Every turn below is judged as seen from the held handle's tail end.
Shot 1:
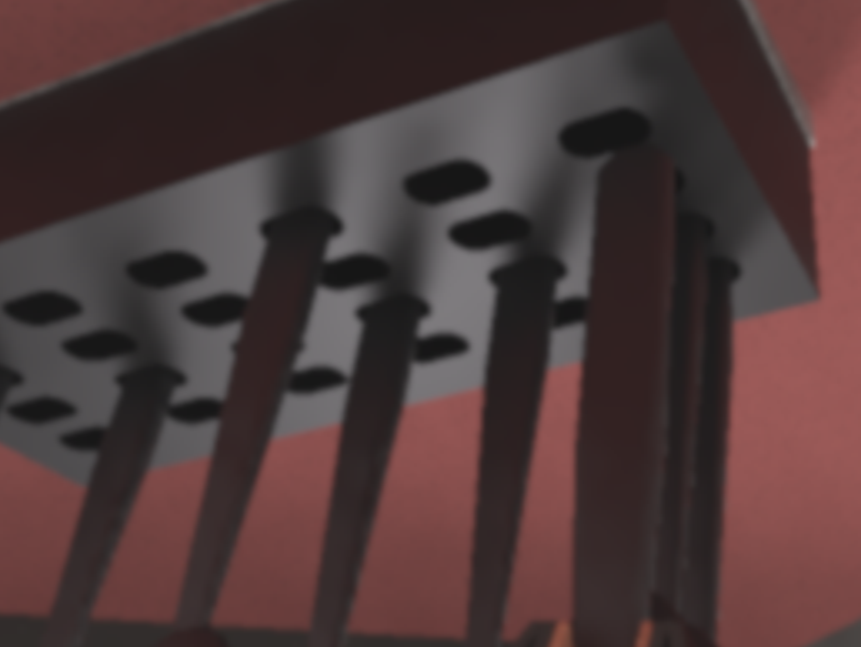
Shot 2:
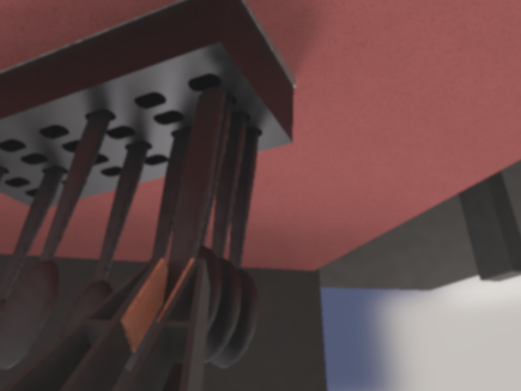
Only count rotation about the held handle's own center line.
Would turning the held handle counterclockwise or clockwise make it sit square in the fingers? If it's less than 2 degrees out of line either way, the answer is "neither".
Clockwise
